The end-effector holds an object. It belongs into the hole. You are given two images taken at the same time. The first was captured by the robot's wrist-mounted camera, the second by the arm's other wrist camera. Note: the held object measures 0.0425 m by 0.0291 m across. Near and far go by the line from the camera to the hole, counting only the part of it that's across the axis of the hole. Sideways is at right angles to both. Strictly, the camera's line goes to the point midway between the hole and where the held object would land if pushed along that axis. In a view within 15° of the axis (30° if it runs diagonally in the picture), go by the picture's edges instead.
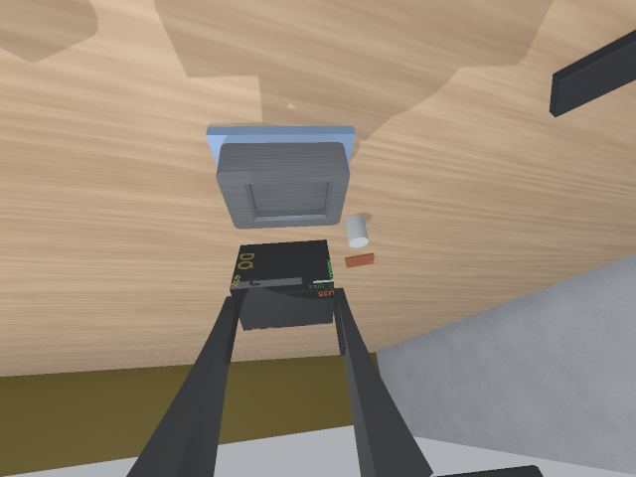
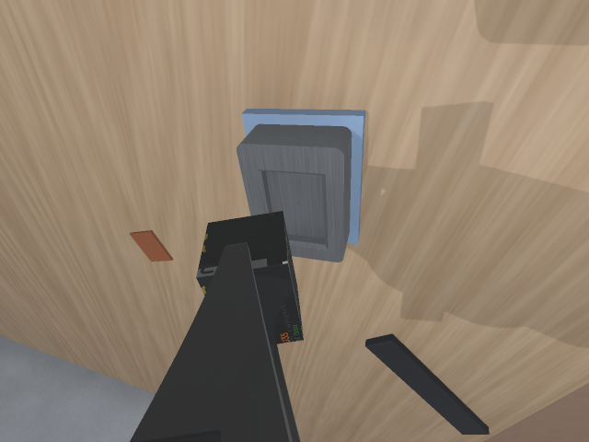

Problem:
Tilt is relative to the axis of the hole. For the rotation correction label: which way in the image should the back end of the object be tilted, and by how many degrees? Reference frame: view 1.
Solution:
Right, 2°
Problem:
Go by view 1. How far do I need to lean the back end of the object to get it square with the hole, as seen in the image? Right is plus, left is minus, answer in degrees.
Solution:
2°
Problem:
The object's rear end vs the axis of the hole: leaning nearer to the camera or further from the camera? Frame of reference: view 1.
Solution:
Nearer
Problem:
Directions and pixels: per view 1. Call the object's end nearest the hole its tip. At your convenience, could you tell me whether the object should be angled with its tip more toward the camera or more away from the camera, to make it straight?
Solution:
Toward
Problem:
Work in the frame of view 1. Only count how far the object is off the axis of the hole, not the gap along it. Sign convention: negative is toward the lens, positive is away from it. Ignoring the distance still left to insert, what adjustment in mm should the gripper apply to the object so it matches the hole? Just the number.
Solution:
-5.6
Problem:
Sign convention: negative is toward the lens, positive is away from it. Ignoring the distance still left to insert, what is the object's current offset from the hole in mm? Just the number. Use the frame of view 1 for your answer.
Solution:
5.6
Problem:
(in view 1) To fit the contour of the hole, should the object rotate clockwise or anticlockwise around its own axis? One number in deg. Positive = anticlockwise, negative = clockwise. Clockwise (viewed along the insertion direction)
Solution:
-3
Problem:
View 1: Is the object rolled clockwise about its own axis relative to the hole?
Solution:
No
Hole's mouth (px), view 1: [290, 203]
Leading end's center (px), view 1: [286, 263]
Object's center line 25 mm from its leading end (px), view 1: [285, 301]
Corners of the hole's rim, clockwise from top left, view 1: [248, 186], [329, 184], [324, 217], [256, 219]
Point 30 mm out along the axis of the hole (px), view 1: [292, 247]
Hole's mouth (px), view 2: [294, 212]
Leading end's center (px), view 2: [256, 256]
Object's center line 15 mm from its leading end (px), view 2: [256, 283]
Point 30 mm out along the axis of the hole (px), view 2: [275, 253]
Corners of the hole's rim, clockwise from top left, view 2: [259, 173], [321, 177], [324, 247], [272, 240]
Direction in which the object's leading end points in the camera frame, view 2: [-0.08, -0.60, 0.79]
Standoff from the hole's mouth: 36.5 mm
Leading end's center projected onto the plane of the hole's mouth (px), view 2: [282, 205]
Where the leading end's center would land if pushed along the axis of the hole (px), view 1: [284, 209]
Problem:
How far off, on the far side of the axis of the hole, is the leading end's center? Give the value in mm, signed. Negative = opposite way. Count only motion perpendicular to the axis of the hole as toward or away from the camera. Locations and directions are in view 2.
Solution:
-0.7
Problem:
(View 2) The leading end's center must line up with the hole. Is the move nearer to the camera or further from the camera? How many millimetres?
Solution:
Further, 0.7 mm
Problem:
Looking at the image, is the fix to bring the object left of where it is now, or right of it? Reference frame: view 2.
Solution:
The fix is to bring it right.
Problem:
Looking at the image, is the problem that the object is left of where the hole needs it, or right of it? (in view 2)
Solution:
It's left of it.
